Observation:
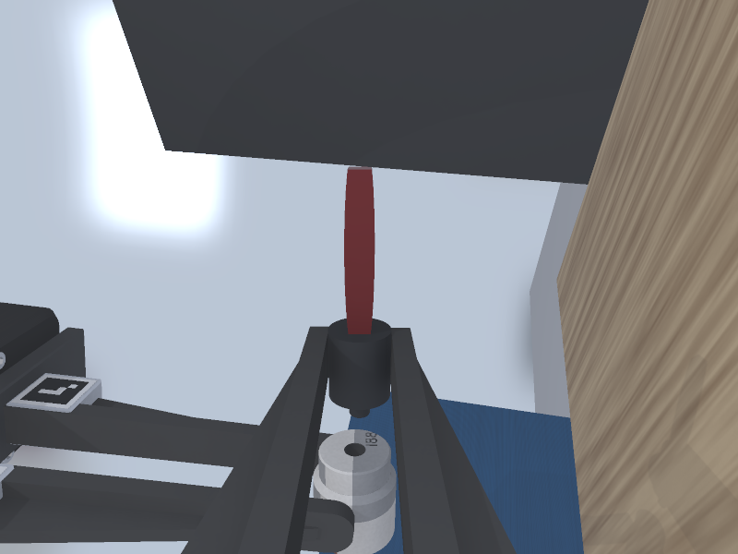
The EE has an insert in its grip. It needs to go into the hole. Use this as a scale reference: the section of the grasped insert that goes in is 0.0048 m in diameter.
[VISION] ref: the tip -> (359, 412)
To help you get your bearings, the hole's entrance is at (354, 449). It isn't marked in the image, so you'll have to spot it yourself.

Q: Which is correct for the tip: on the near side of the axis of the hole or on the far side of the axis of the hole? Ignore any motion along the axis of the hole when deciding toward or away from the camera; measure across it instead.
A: near side

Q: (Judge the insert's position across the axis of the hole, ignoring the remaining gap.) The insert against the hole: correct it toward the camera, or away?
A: away

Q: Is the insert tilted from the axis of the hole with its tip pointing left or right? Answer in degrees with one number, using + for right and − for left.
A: 0
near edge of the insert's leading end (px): (359, 418)
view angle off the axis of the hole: 54 degrees
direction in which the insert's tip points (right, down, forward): [-0.01, 0.95, 0.30]
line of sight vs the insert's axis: 58 degrees
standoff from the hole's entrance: 12.0 mm
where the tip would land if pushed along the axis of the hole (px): (359, 456)
